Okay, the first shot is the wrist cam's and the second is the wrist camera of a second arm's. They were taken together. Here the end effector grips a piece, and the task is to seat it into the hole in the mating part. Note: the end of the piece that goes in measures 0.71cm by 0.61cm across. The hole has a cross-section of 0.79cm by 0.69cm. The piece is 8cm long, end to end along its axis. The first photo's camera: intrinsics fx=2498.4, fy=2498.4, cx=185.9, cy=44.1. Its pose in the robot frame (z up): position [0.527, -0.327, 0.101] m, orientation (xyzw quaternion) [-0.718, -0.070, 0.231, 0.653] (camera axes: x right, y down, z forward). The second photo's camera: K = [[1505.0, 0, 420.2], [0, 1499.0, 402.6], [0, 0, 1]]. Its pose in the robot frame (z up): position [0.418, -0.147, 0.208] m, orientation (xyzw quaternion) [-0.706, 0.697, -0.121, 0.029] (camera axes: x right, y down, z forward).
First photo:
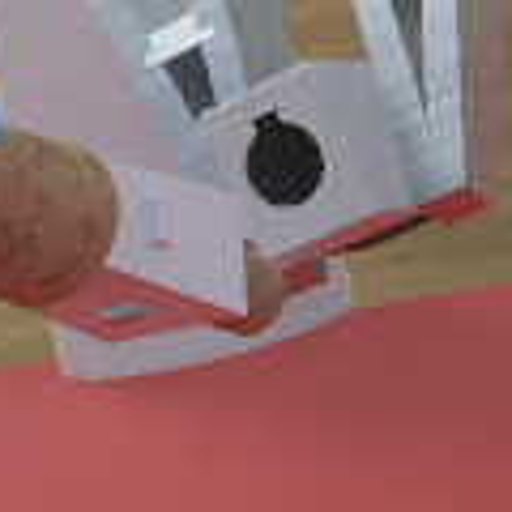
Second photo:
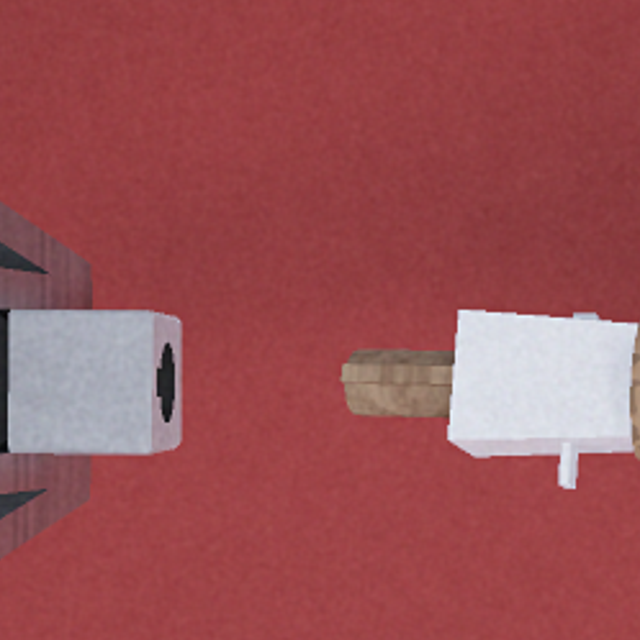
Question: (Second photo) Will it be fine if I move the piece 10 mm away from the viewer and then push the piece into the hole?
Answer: No. That move goes the wrong way. Tilt the piece's tail end 17 degrees away from the viewer, pivoting on its leading end. Turn it 12 degrees anticlockwise, as seen from its tail end. Move the piece 10 mm toward the viewer. Then guide it straight in.
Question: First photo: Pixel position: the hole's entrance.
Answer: [284, 164]
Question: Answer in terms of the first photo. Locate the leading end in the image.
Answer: [252, 296]
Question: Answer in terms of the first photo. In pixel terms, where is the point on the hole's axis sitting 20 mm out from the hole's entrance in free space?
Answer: [172, 175]
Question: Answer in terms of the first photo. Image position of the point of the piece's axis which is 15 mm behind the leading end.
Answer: [139, 257]
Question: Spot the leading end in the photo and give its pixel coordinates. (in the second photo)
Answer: [355, 382]
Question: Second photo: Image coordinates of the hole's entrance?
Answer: [167, 382]
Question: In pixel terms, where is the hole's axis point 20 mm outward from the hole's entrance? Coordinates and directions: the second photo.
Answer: [401, 384]
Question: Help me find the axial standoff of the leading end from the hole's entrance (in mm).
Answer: 15
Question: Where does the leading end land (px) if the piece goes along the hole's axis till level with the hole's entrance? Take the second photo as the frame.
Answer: [188, 380]
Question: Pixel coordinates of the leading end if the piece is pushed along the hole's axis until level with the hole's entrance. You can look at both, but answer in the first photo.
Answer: [333, 280]
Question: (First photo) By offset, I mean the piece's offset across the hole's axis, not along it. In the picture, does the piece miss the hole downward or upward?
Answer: It misses downward in the picture.
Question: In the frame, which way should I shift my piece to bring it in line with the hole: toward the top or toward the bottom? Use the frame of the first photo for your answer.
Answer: top
